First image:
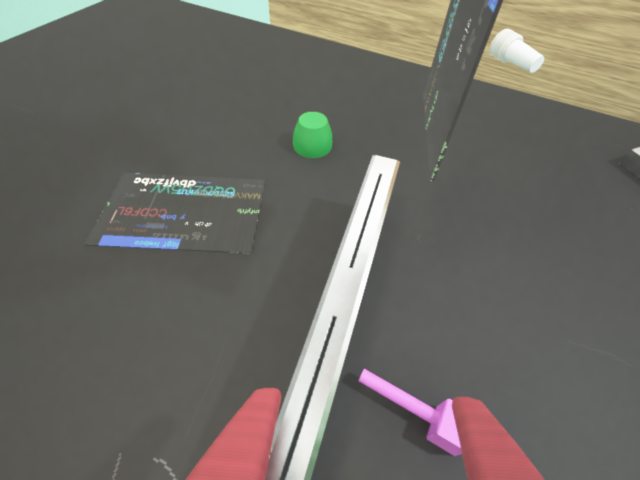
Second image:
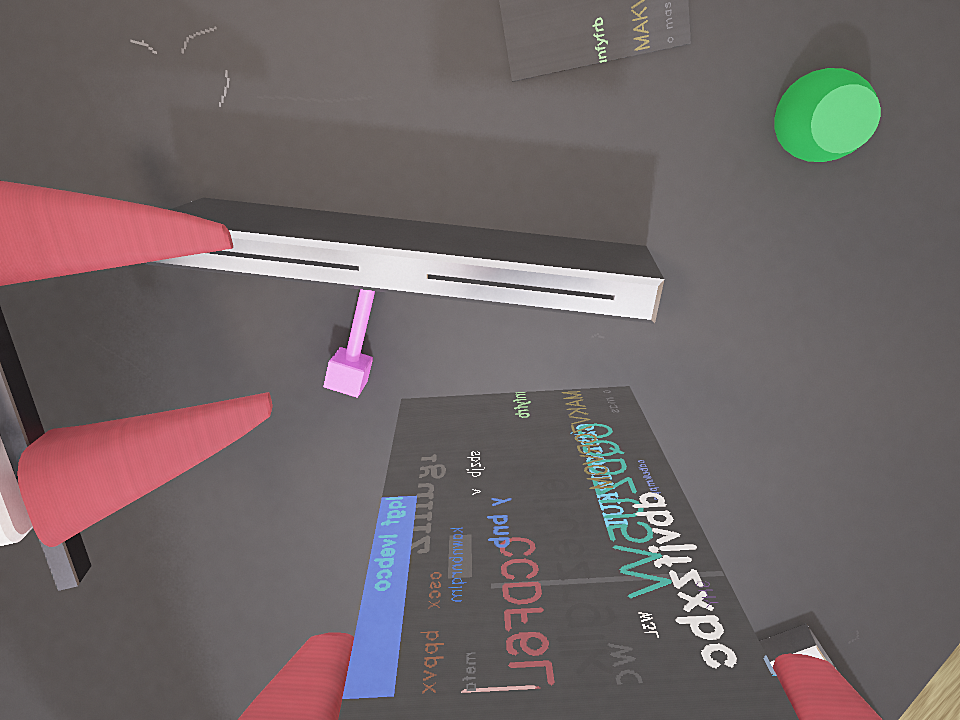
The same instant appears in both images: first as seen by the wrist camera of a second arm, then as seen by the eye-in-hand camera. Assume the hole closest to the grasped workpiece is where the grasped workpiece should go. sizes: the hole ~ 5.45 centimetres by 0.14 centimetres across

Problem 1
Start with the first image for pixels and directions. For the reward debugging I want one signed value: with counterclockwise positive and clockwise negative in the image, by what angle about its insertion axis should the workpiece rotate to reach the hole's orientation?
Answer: -7.9°
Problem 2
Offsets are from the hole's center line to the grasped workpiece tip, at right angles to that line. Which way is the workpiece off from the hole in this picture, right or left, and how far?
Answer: Right, 12.5 mm
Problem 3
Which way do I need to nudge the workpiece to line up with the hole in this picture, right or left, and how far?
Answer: Left, 12.5 mm
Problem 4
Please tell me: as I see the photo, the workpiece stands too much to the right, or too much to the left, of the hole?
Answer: Too much to the right
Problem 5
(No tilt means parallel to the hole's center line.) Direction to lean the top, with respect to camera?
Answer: Toward the camera.
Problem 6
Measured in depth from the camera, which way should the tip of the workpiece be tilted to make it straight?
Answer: Away from the camera
